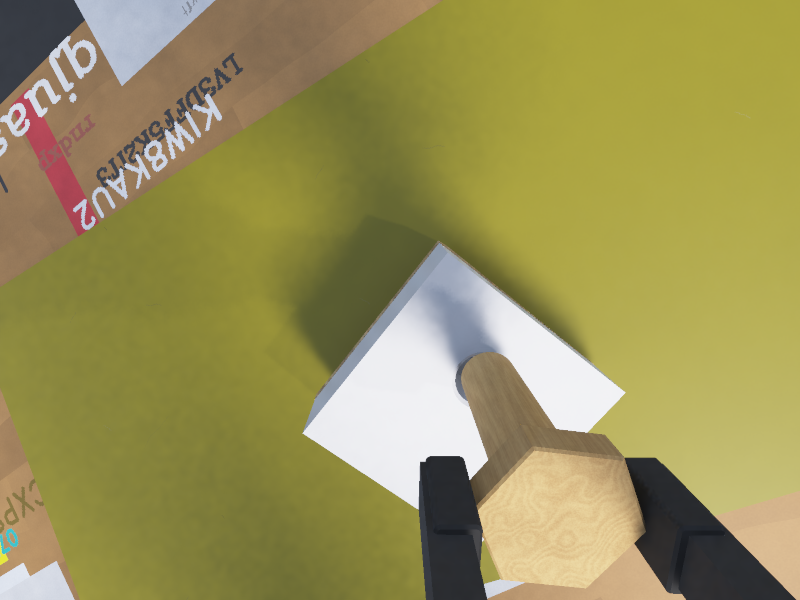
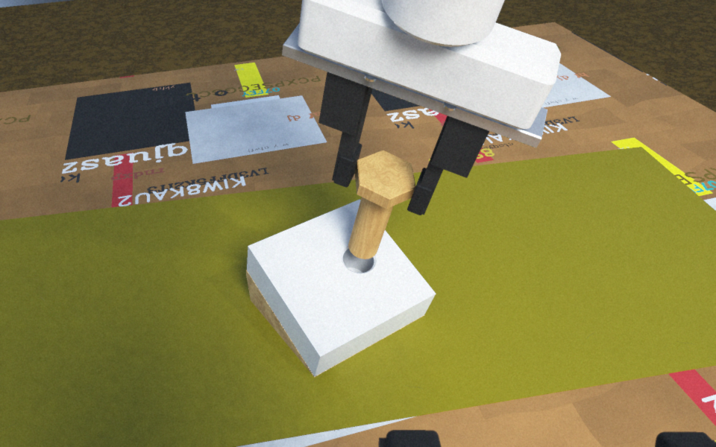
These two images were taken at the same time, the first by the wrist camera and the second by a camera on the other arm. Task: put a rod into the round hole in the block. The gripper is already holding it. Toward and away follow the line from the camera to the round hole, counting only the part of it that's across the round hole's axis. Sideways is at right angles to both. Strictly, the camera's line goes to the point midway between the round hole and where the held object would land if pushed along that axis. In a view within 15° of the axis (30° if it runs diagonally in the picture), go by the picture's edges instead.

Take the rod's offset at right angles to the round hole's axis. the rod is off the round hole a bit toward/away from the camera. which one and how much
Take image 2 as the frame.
away, 4.2 mm
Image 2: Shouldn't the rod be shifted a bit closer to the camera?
Yes
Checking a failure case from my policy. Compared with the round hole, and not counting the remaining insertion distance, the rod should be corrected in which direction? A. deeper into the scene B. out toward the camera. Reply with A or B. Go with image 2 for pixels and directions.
B
